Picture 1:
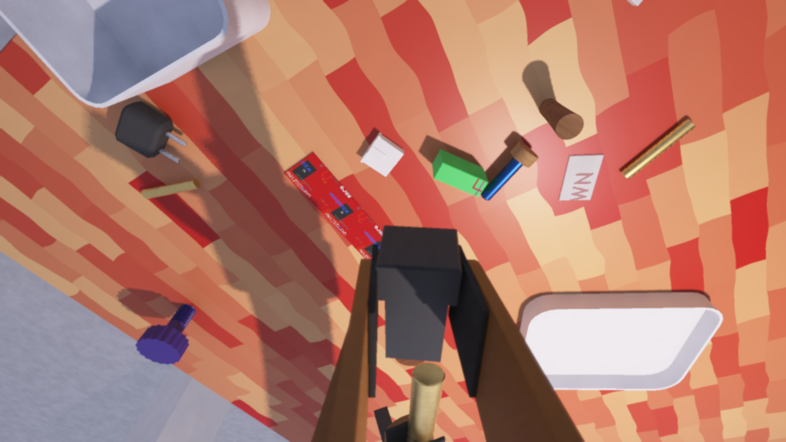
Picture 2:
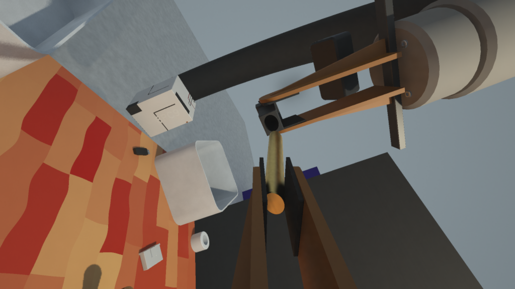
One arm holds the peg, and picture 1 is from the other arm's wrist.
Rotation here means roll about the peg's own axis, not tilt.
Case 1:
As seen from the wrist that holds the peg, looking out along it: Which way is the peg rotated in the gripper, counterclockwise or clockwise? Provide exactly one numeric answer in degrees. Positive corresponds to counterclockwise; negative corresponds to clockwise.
21
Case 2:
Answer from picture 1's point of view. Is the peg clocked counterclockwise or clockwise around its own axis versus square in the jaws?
clockwise
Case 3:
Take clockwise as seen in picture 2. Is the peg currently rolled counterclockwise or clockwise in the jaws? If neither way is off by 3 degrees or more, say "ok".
counterclockwise
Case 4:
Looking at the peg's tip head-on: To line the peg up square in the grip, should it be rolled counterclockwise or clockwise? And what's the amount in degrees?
21 degrees counterclockwise
